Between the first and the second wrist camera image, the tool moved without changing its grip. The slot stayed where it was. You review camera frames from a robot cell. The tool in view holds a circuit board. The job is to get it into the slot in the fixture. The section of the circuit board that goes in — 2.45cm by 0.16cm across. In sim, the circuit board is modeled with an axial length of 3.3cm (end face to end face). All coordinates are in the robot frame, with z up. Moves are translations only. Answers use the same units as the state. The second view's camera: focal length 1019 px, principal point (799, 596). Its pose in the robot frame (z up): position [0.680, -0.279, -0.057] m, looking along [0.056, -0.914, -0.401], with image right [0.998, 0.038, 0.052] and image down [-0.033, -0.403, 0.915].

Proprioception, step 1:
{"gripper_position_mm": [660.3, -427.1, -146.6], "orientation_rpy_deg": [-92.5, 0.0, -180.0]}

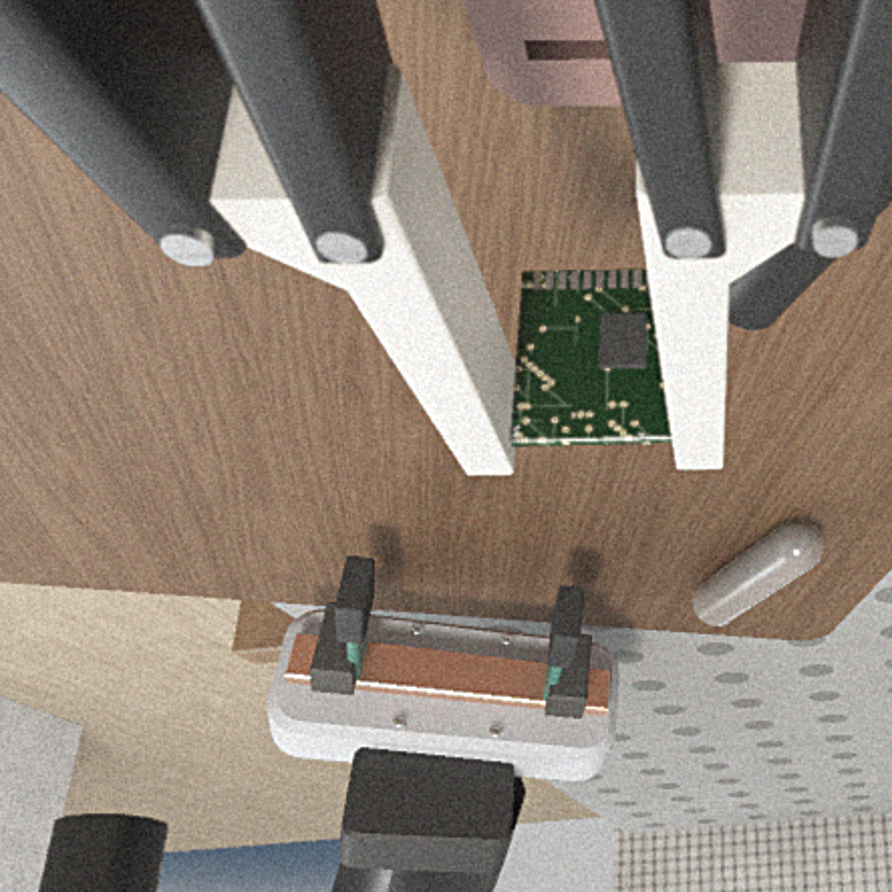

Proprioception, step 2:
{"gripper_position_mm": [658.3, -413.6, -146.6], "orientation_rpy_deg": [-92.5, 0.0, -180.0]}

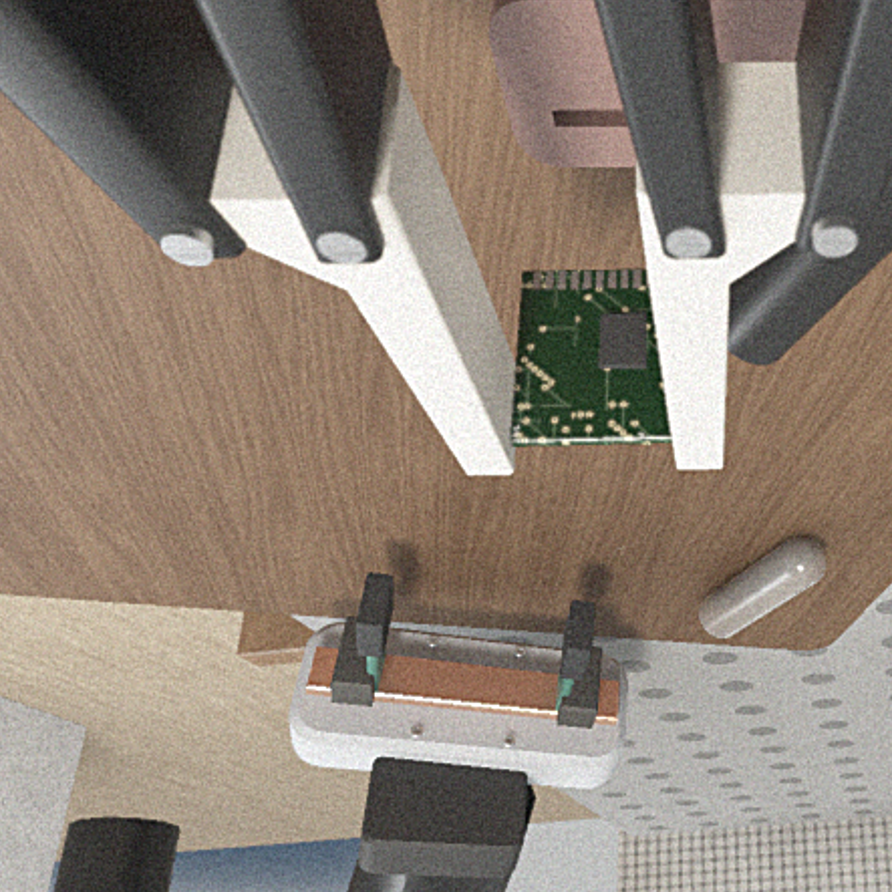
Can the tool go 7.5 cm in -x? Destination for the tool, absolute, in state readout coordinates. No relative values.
[583.3, -413.6, -146.6]

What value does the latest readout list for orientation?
[-92.5, 0.0, -180.0]
